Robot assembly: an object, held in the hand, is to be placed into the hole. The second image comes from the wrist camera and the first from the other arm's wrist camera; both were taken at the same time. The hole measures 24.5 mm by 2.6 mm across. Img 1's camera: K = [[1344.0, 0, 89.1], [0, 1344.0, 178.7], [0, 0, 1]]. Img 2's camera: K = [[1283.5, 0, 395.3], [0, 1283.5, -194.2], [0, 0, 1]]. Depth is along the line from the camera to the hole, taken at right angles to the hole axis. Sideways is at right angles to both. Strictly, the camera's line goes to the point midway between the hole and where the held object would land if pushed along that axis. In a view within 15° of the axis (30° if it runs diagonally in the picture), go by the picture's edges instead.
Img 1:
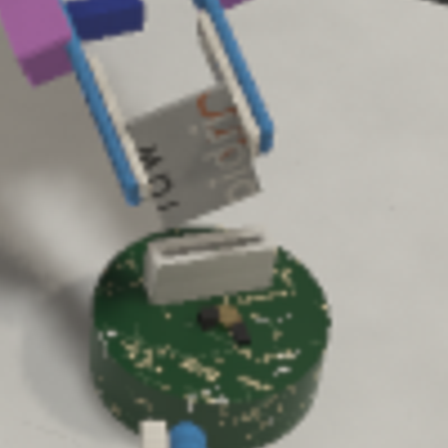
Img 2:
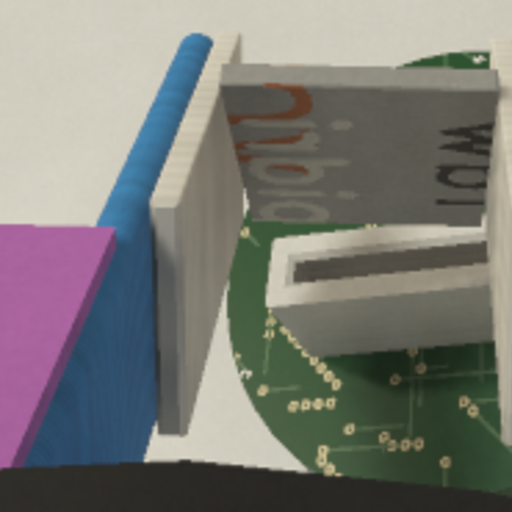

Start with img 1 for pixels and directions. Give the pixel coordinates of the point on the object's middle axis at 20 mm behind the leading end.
(190, 144)

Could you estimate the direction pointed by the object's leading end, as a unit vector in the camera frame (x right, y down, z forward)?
[0.31, 0.74, 0.60]

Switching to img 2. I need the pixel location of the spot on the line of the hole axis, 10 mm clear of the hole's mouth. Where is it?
(364, 216)

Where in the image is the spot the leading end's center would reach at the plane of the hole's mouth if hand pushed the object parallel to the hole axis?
(399, 263)

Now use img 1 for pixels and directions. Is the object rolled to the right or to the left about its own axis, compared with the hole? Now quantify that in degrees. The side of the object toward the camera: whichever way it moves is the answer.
0 degrees

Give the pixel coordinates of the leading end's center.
(212, 209)

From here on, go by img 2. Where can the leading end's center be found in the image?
(367, 215)

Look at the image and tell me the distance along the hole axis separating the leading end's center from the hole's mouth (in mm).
11.1 mm

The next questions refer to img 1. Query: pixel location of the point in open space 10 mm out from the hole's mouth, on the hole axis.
(215, 214)

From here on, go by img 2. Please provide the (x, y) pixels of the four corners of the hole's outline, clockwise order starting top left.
(292, 259), (500, 236), (500, 259), (290, 281)

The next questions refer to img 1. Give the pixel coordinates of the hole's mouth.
(212, 244)

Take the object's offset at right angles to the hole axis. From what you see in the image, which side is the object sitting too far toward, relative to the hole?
The left

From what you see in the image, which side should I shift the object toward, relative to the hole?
The right

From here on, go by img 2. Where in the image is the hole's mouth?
(394, 259)

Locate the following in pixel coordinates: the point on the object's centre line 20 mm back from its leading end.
(362, 135)

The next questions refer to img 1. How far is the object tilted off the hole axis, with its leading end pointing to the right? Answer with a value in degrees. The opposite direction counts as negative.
+19

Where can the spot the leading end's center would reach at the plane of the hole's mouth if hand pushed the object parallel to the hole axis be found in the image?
(208, 243)
